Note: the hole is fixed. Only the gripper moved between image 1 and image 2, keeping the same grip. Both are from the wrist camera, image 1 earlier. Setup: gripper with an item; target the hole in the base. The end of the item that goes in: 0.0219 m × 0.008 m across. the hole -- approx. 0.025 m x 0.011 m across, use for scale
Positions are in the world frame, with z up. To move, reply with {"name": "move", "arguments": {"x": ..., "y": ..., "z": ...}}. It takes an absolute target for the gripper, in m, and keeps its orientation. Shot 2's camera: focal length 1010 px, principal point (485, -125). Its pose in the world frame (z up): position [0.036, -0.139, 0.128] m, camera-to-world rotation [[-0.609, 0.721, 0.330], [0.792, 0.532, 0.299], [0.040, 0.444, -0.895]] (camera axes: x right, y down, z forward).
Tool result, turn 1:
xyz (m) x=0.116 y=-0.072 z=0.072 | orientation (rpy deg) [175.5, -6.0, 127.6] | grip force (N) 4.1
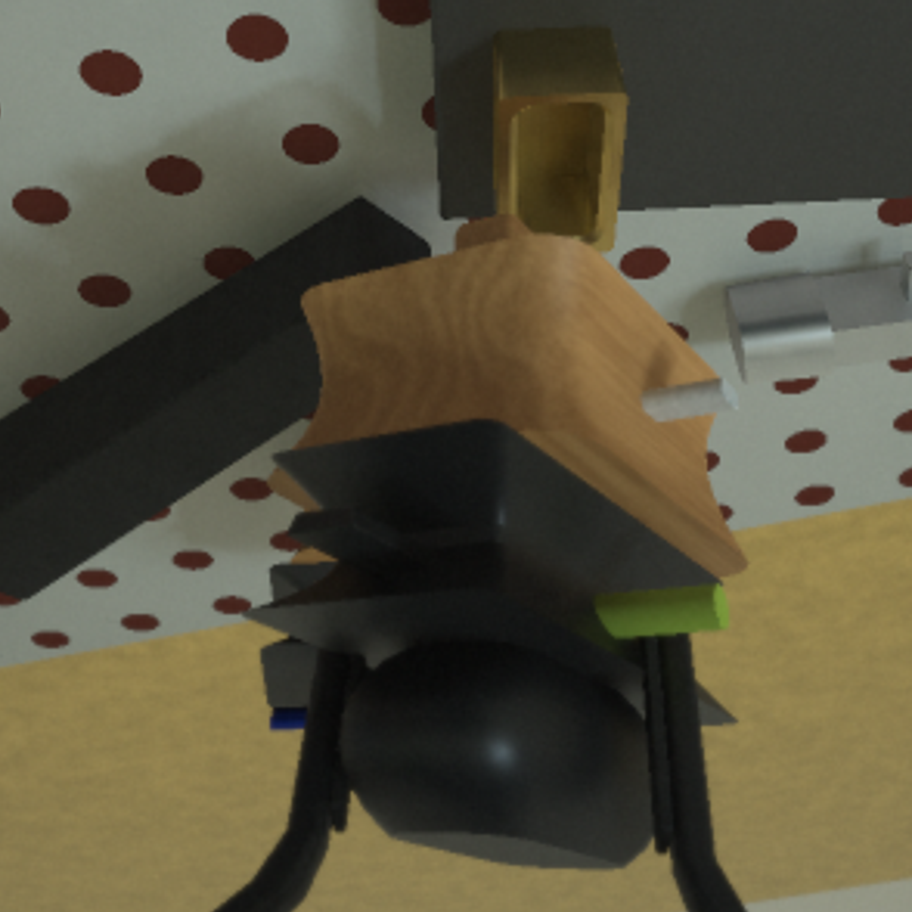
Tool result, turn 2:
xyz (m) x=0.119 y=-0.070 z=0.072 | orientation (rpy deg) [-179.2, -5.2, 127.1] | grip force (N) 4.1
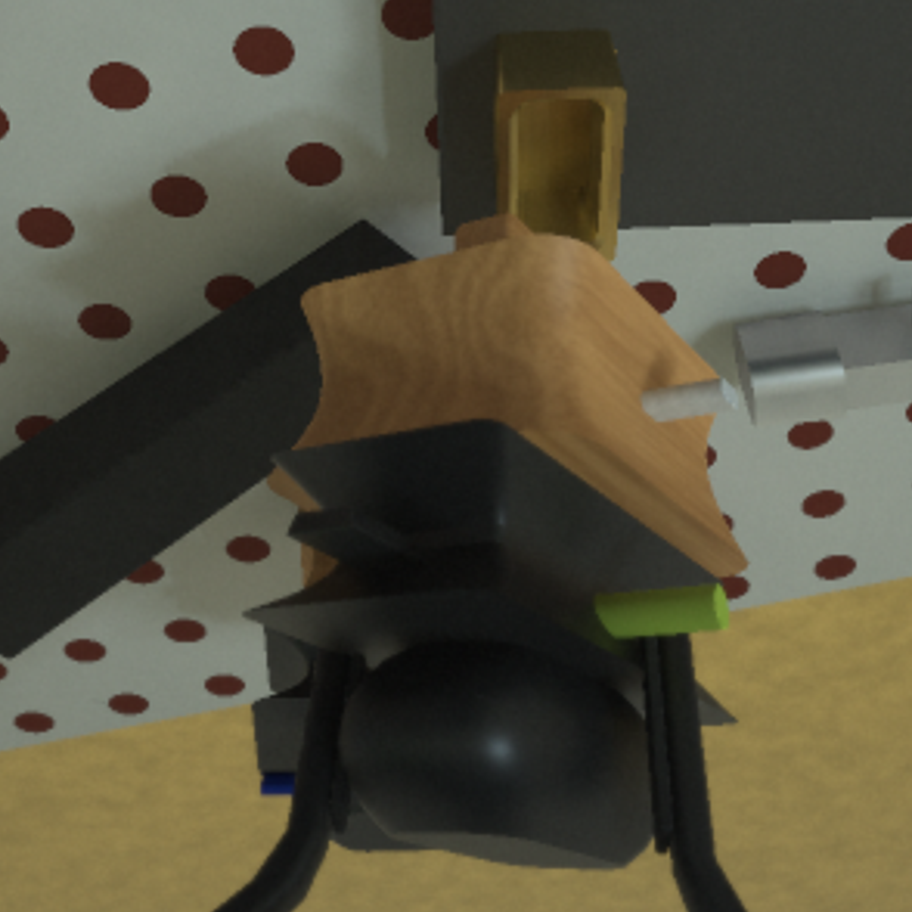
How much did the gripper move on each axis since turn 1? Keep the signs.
x=0.003 y=0.002 z=0.000
